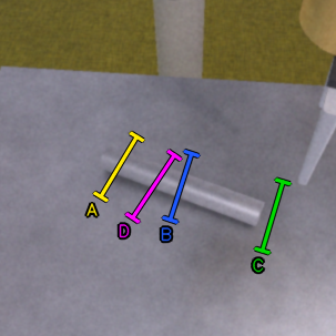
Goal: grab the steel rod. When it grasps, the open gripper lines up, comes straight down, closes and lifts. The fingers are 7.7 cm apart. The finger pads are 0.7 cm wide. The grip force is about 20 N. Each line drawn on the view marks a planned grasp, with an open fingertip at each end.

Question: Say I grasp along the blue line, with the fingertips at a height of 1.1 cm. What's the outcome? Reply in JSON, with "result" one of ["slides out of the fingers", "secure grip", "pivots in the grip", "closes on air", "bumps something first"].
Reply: {"result": "secure grip"}
